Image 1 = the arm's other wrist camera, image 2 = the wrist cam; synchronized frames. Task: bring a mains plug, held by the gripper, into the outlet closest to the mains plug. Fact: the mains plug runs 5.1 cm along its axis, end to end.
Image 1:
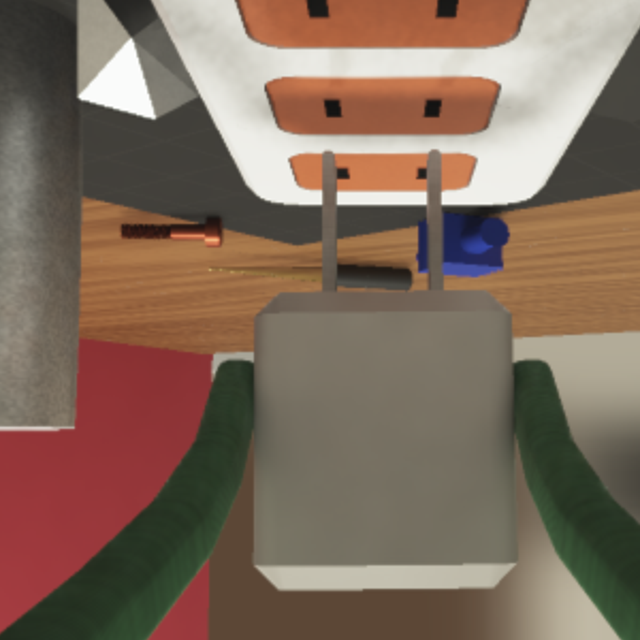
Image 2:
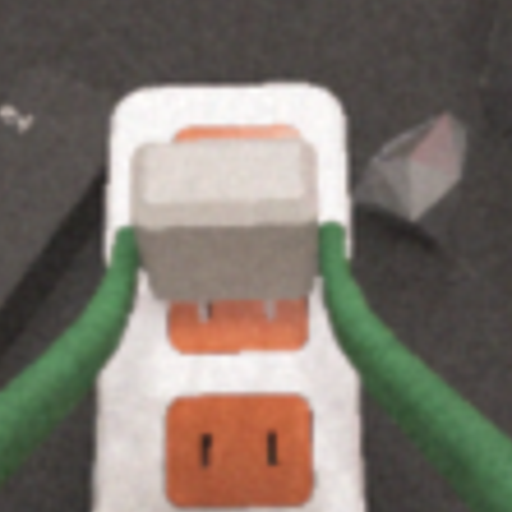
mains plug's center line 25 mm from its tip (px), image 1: [383, 360]
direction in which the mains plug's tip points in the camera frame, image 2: [0.03, 0.42, 0.91]
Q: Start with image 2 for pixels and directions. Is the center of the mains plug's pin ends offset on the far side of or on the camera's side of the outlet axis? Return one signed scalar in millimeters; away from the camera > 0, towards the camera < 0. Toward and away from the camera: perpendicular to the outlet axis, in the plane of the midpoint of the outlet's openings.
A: -4.7
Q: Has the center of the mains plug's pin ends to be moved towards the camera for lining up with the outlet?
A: no
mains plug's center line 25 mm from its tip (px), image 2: [231, 248]
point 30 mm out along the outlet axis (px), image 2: [232, 230]
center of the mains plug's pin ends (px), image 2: [237, 306]
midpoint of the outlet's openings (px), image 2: [238, 301]
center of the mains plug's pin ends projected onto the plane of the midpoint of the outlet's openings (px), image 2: [239, 322]
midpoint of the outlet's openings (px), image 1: [382, 108]
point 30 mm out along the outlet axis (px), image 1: [382, 342]
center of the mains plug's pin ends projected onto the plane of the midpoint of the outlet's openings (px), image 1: [381, 95]
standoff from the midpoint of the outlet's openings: 7.7 mm
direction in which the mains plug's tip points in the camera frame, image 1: [-0.01, -0.99, 0.11]
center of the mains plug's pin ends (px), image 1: [381, 156]
